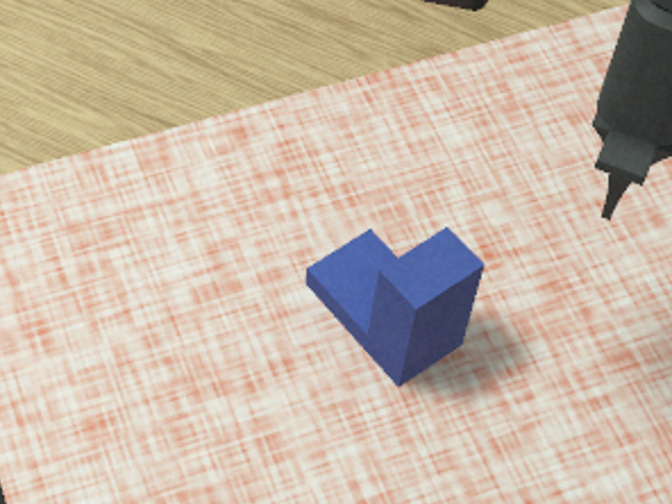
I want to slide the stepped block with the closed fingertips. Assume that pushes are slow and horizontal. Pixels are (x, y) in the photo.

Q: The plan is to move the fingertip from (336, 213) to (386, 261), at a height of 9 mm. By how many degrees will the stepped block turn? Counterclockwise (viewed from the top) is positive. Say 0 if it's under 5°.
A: -7
